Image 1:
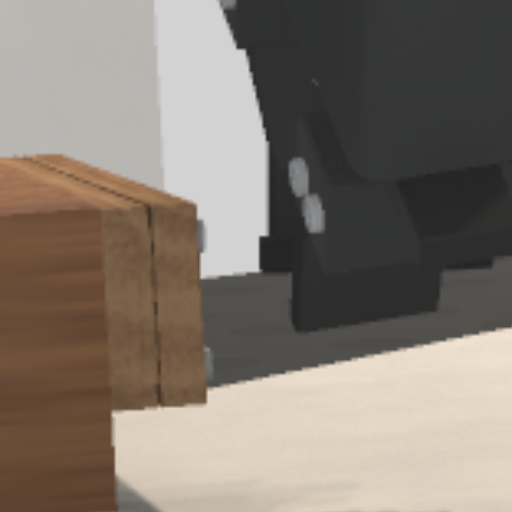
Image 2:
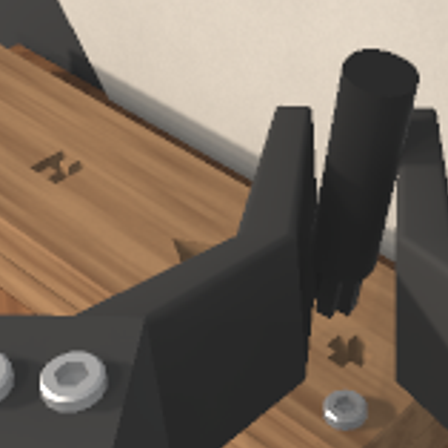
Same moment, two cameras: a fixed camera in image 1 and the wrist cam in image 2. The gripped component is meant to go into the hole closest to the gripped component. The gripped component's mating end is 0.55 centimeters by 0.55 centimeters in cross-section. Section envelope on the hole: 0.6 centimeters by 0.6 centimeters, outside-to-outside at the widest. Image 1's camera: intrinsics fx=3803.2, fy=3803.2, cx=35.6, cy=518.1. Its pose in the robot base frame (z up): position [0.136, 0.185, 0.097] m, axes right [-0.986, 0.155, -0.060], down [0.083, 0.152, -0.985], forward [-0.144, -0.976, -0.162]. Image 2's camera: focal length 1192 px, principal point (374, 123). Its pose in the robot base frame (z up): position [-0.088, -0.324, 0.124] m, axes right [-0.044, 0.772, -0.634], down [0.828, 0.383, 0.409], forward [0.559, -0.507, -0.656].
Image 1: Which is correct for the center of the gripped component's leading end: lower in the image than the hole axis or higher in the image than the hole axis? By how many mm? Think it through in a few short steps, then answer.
Tip at (259, 255), hole at (186, 288)
Gap along the axis ≈ 11.8 mm
Pushed straight in, it lands at (185, 261)
Its miss has a component of 26.8 px up in the image
Scale that way ≈ 6.44 px/mm
Offset = 26.8 / 6.44 = 4.2 mm
Answer: higher, 4.2 mm
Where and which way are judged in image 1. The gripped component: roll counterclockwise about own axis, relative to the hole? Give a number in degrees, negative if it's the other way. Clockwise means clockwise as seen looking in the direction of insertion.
+13
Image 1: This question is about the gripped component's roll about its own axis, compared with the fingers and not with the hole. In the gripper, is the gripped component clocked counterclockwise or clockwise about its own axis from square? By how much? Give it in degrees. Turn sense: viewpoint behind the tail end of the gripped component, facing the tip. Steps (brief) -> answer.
Across its tip, its midline runs from (259, 238) to (260, 272)
Square in the fingers, that would run from (259, 242) to (259, 268)
So it's rolled about 25° clockwise
Answer: clockwise, 25°
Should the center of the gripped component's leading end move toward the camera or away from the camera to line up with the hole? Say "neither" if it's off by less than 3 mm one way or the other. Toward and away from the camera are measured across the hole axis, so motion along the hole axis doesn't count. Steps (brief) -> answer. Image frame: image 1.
Image 1: tip at (259, 255), hole at (186, 288)
Image 2: tip at (333, 301), hole at (349, 350)
Let g be the gap along the axis, d the offset away from image 1's camera, and s the offset downward in image 1
s ≈ -4.2 mm
In image 1 it looks 11.7 mm out along the axis: 0.98 g - 0.19 d = 11.7
In image 2 it looks -2.3 mm across the axis (right is positive): -0.71 d + 0.7 s = -2.3
Solving: g = 11.8 mm, d = -0.9 mm
Answer: neither
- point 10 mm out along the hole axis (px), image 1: (249, 283)
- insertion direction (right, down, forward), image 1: [-0.99, 0.08, -0.14]
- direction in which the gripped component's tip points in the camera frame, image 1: [-1.00, 0.06, 0.00]
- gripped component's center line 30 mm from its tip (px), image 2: (371, 115)
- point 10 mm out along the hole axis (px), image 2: (352, 293)
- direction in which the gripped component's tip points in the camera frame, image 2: [-0.16, 0.76, 0.63]
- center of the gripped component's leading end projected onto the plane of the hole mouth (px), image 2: (331, 369)
